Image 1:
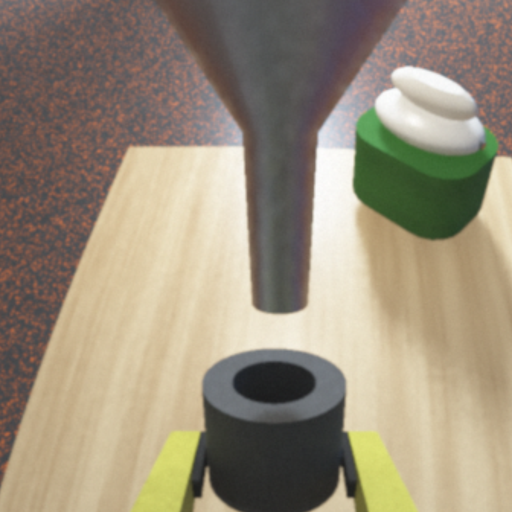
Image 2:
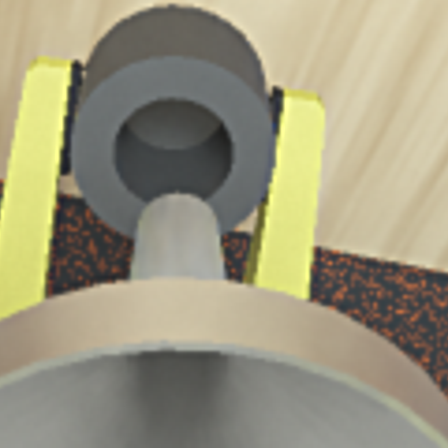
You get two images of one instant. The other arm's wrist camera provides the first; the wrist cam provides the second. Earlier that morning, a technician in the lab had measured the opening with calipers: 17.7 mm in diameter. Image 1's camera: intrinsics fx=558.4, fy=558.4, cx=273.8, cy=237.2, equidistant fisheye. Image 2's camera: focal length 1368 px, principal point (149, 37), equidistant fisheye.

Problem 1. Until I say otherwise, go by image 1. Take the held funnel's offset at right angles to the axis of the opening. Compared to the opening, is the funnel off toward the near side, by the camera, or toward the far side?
Toward the near side, 3 mm.
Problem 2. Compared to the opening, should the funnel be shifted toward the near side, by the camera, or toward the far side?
Toward the far side, 3 mm.
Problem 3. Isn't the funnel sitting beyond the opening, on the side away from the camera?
No
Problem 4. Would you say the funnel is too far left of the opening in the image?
No
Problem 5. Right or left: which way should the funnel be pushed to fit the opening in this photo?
It should be pushed to the left.
